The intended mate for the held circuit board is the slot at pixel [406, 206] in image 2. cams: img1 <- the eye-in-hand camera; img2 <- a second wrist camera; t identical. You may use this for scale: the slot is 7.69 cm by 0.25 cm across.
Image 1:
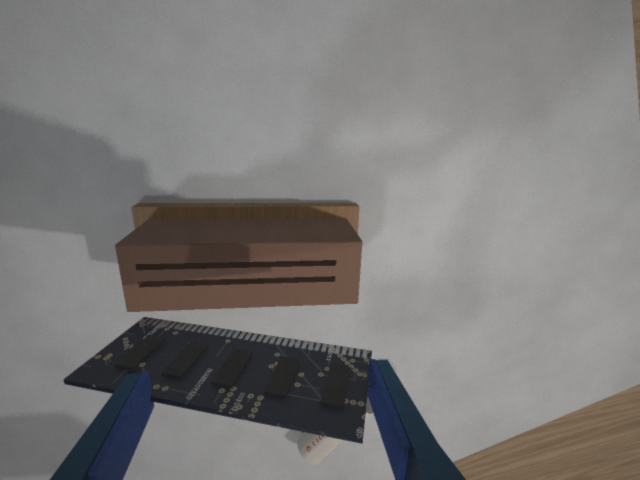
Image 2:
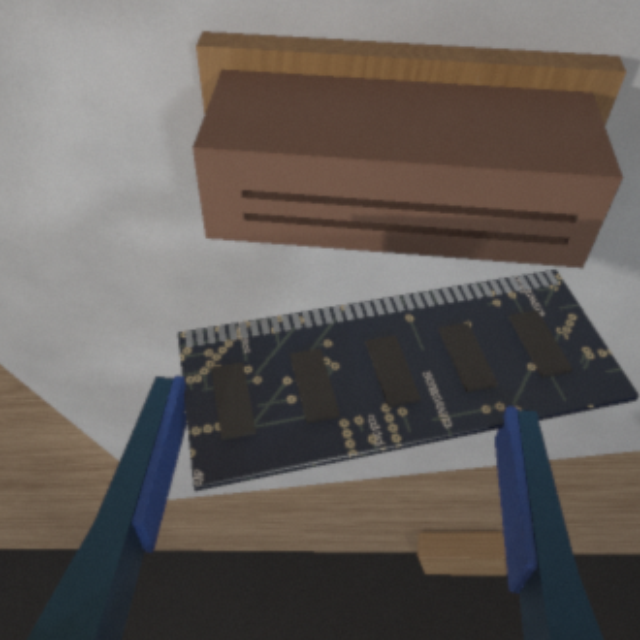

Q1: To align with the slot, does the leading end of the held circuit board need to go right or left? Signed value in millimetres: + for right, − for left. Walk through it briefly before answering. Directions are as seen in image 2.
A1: Leading end at [375, 301], slot at [406, 206]
Gap along the axis ≈ 32.0 mm
Pushed straight in, it lands at [379, 194]
Its miss has a component of 27.0 px left
Scale that way ≈ 4.4 px/mm
Offset = 27.0 / 4.4 = 6.1 mm
=> 6.1

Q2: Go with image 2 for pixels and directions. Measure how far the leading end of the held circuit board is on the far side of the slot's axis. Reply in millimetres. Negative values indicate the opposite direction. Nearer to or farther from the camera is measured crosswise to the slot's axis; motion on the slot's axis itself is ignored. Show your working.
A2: Image 2: leading end at [375, 301], slot at [406, 206]
Image 1: leading end at [251, 334], slot at [240, 281]
Let g be the gap along the axis, d the offset away from image 2's camera, and s the offset to the right in image 2
s ≈ -6.1 mm
In image 2 it looks 18.3 mm out along the axis: 0.66 g + 0.75 d + 0.02 s = 18.3
In image 1 it looks 15.5 mm out along the axis: 0.45 g - 0.85 d + 0.29 s = 15.5
Solving: g = 31.8 mm, d = -3.5 mm
=> -3.5

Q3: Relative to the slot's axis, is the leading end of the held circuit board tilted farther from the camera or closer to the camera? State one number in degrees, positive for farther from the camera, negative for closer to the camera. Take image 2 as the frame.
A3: -1

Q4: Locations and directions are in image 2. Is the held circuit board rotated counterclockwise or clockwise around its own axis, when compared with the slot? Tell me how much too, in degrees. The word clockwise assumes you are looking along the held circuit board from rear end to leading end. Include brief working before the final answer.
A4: Across its leading end, its midline runs from [186, 332] to [547, 272]
Matched to the slot, that would run from [186, 332] to [547, 272]
So it's rolled about 0°
=> 0°

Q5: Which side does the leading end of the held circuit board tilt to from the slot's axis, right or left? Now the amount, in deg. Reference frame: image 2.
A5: left, 18°

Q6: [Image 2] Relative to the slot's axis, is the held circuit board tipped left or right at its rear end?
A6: right
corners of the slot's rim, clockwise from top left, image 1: [140, 281], [333, 276], [333, 281], [141, 287]
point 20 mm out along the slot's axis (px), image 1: [234, 307]
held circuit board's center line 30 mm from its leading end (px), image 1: [201, 407]
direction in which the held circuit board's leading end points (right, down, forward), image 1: [0.20, -0.32, 0.93]
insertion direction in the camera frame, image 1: [-0.12, -0.33, 0.94]
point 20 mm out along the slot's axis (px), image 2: [406, 269]
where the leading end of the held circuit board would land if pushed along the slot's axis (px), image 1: [256, 287]
